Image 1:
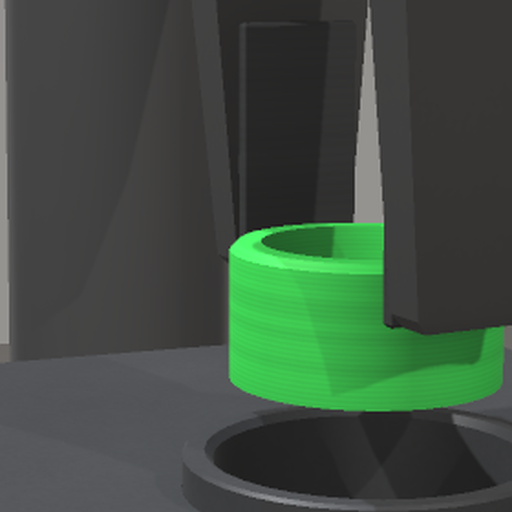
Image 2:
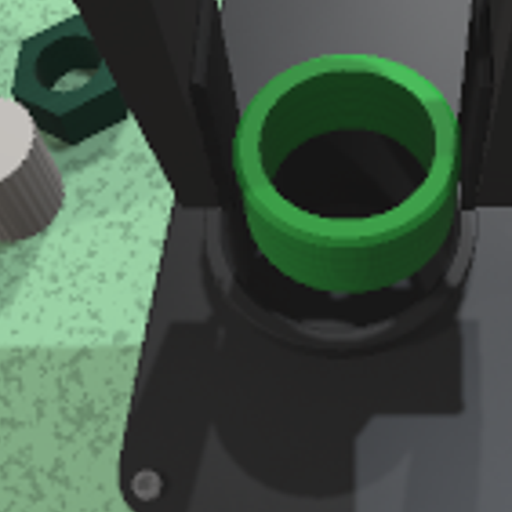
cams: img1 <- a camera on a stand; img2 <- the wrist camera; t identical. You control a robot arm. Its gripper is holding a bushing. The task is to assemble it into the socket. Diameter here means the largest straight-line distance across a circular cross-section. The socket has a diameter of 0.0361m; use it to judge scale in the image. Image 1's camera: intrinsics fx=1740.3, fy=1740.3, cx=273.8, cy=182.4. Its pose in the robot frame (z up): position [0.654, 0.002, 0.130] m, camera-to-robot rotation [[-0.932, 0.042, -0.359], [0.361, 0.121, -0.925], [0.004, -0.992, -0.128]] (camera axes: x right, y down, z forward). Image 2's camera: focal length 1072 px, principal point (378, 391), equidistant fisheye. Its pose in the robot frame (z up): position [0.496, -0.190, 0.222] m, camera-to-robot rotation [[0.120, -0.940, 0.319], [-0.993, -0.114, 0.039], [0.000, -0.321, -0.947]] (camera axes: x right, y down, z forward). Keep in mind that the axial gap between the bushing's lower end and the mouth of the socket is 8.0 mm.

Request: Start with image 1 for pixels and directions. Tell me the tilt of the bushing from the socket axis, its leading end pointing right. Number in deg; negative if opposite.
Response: -0.3
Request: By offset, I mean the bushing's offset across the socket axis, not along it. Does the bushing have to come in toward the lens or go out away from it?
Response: in
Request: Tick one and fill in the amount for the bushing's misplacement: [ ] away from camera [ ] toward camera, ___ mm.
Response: Away from camera, 2 mm
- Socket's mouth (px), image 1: (369, 448)
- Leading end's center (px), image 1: (365, 376)
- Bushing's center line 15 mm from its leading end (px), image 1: (367, 247)
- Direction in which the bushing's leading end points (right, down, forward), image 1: [-0.01, 0.99, 0.13]
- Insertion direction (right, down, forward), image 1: [0.00, 0.99, 0.13]
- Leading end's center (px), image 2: (350, 196)
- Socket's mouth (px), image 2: (339, 219)
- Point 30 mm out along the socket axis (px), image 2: (332, 113)
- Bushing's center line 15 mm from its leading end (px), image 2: (347, 144)
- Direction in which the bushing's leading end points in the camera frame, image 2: [0.00, 0.32, 0.95]
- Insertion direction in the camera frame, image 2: [0.00, 0.32, 0.95]
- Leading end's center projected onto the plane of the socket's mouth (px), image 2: (351, 221)
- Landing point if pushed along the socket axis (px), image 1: (364, 444)
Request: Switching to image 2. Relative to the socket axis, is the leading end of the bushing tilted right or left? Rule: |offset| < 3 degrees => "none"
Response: none
